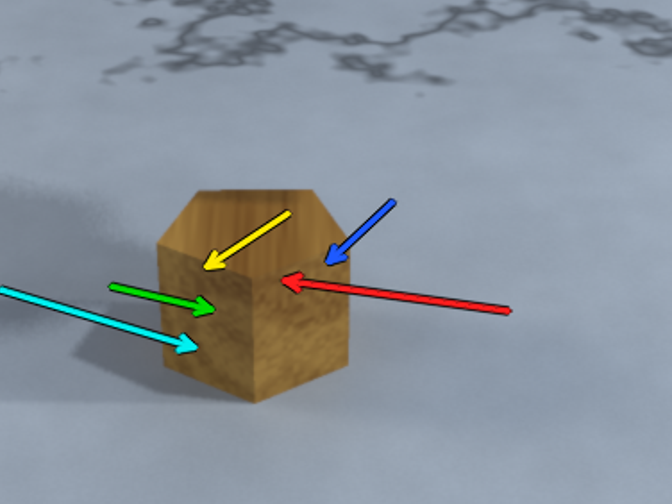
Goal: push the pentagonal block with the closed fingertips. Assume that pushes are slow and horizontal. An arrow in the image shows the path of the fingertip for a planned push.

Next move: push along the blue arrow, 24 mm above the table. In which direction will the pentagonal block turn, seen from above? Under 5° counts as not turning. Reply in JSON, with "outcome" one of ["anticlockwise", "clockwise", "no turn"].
{"outcome": "clockwise"}
